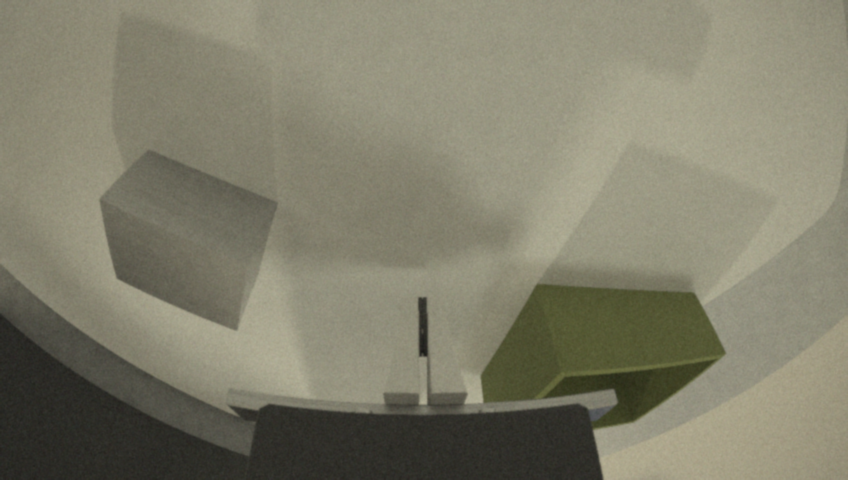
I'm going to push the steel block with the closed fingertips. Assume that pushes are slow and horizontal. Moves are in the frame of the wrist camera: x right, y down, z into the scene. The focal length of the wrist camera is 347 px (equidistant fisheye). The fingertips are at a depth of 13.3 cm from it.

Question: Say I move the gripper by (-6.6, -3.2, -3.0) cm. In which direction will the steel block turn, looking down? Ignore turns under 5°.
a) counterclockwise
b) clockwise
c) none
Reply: a

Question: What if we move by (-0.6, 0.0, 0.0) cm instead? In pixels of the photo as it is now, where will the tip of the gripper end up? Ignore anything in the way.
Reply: (406, 300)
